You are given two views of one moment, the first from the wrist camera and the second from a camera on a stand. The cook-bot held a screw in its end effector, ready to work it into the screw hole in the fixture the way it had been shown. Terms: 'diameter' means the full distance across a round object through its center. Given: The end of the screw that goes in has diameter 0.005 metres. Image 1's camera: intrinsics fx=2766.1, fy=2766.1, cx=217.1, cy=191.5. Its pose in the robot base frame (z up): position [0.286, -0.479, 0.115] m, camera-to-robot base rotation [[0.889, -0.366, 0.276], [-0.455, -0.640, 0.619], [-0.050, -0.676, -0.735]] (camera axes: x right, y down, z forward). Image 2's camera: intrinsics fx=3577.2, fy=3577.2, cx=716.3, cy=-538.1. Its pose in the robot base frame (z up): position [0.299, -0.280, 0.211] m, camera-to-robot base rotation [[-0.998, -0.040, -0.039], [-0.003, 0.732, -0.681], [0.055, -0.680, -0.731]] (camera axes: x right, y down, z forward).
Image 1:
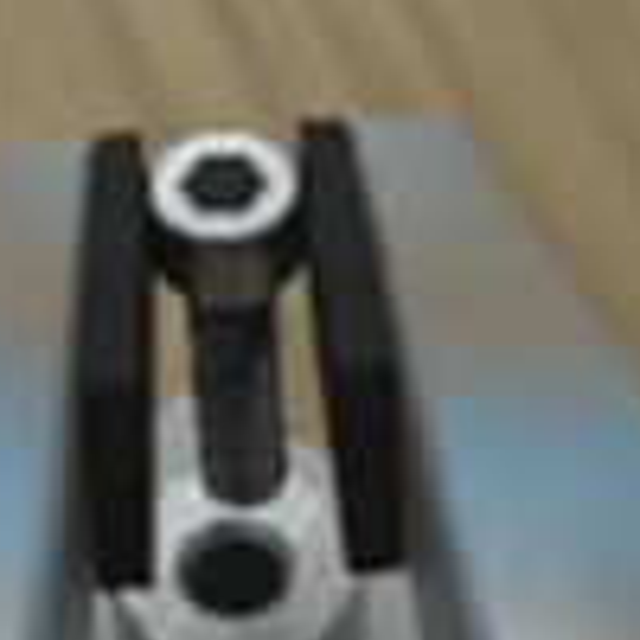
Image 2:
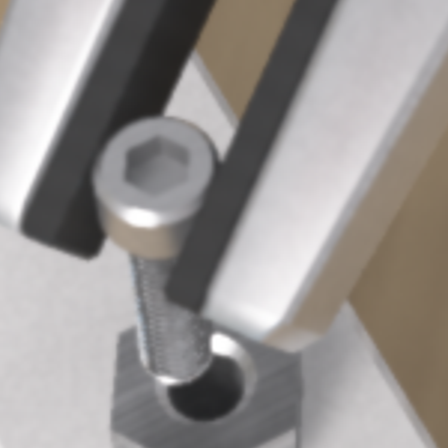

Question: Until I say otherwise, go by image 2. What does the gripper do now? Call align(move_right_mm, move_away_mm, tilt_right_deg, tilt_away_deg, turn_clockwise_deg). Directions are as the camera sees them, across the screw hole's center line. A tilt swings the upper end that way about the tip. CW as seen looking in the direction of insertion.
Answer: align(1.7, 0.9, 0, 0, 0)
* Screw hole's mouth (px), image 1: [235, 568]
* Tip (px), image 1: [244, 475]
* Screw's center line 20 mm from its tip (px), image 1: [226, 225]
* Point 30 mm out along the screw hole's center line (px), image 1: [206, 197]
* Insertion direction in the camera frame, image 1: [0.05, 0.68, 0.74]
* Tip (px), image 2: [177, 351]
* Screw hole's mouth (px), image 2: [205, 380]
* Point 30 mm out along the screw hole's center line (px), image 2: [181, 140]
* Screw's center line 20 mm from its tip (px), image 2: [159, 190]
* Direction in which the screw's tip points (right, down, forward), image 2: [-0.06, 0.68, 0.73]
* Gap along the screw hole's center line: 6.0 mm
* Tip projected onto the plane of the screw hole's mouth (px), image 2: [182, 396]
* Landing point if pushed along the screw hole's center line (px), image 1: [248, 541]
